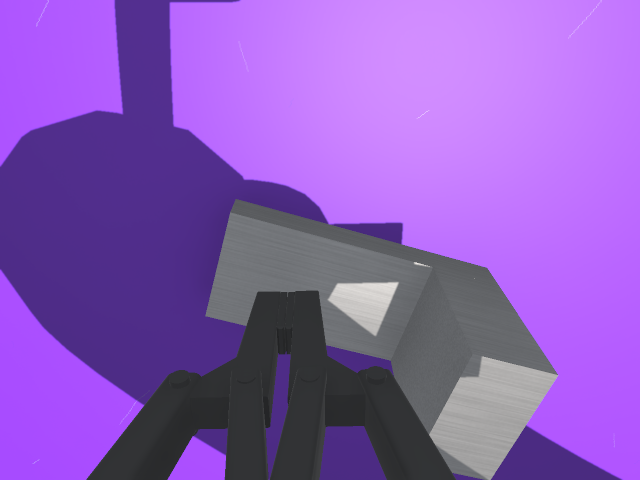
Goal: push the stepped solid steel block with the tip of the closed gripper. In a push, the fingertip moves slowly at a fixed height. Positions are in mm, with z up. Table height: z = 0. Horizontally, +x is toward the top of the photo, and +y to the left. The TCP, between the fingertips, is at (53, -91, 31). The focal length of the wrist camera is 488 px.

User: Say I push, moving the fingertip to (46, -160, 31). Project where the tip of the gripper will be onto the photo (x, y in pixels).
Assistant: (508, 321)

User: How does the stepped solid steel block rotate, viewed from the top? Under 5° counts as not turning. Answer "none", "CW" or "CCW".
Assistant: CW

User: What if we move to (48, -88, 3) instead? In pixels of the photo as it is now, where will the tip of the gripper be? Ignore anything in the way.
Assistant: (284, 273)

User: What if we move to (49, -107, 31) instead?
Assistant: (341, 315)

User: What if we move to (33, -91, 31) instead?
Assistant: (290, 355)

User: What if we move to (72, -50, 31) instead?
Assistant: (146, 250)

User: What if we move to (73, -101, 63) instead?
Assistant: (320, 304)
